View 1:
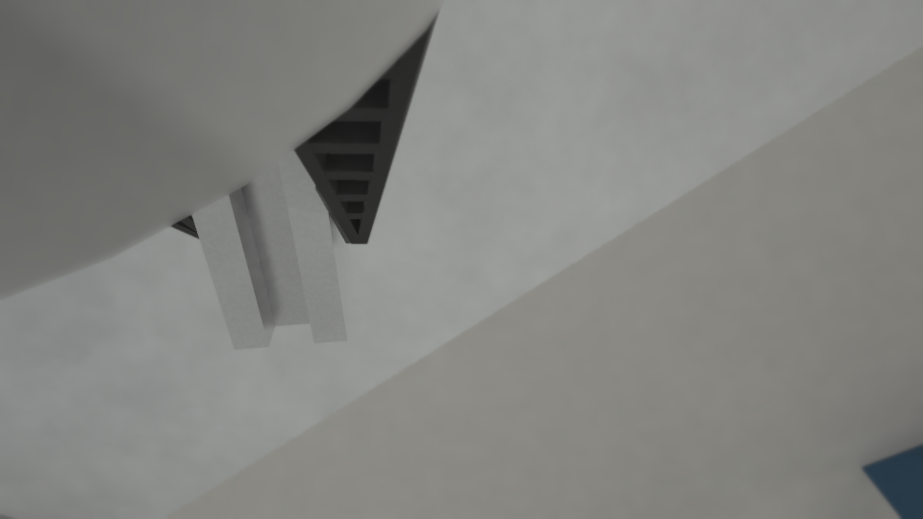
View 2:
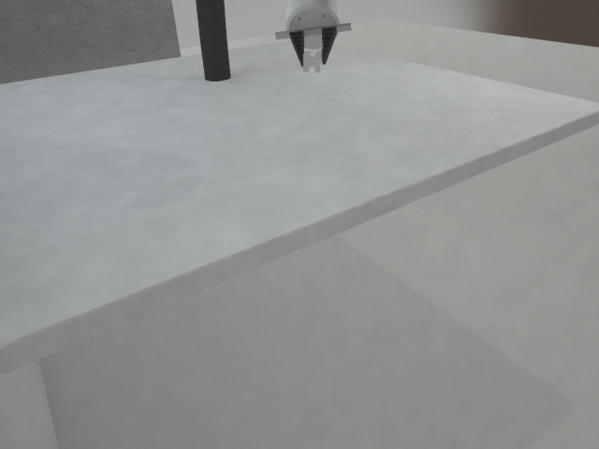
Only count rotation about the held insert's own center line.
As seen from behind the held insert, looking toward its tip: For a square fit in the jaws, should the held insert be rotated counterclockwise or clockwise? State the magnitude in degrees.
clockwise, 8°

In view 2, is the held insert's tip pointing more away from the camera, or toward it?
toward

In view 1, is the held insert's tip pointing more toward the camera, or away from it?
away

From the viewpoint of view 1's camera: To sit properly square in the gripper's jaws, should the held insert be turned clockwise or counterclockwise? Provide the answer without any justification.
clockwise
